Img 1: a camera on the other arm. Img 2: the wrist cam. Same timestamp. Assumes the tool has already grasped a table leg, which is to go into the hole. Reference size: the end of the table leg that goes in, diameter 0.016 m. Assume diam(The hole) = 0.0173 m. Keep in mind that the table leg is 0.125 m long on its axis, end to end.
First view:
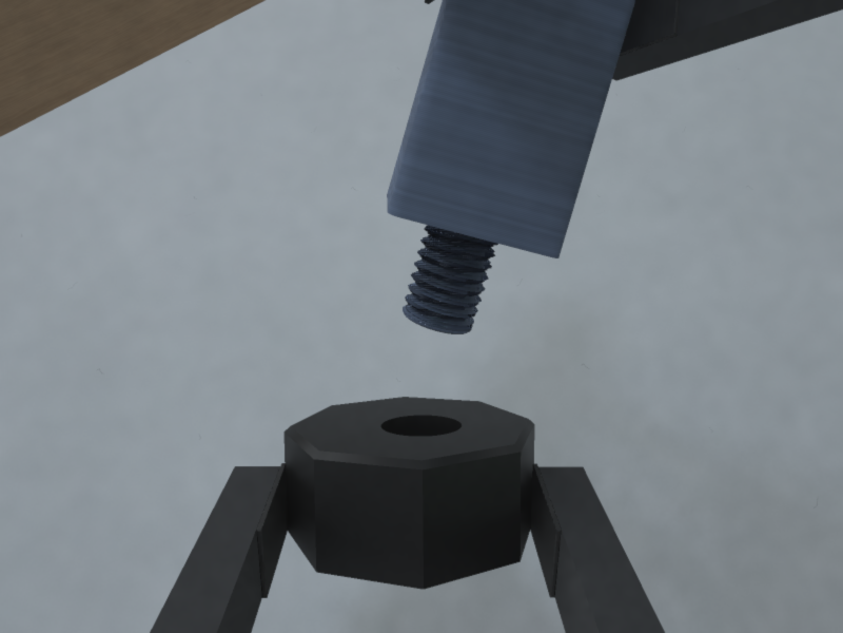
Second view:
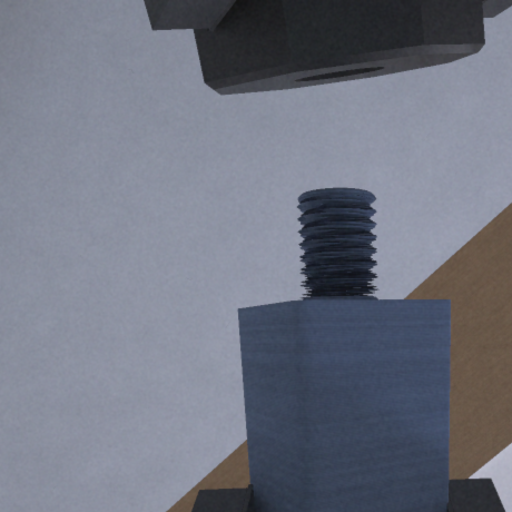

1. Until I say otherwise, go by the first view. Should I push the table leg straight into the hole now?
No. Swing the table leg's tail end 16 degrees left and 12 degrees farther from the camera, pivoting on its leading end. Shift the table leg 3.4 mm left and 2.2 mm closer to the camera. Then push it straight in.
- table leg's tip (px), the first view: (436, 320)
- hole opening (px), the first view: (421, 425)
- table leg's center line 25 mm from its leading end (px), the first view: (469, 207)
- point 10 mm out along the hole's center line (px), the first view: (420, 378)
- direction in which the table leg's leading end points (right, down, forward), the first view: [-0.26, 0.92, 0.28]
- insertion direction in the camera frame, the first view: [0.01, 1.00, 0.08]
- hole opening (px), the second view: (339, 74)
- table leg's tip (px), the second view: (336, 195)
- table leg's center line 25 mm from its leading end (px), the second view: (340, 321)
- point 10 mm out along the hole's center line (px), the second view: (347, 129)
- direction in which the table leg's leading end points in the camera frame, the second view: [-0.03, -1.00, 0.00]
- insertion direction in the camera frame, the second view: [-0.14, -0.94, -0.32]
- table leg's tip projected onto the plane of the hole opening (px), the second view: (318, 77)
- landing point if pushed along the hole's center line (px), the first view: (437, 422)
